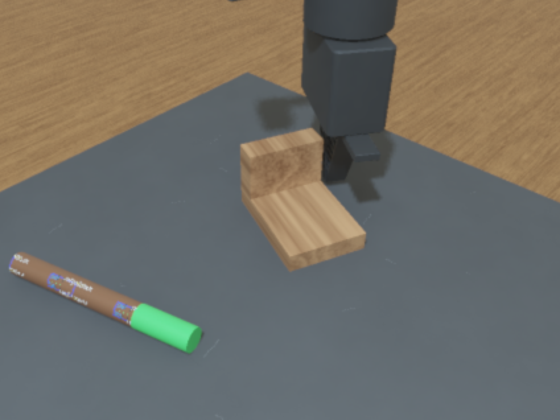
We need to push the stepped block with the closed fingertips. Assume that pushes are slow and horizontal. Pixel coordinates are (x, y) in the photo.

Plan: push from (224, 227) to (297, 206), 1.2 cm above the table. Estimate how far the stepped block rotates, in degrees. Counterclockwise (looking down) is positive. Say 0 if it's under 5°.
11
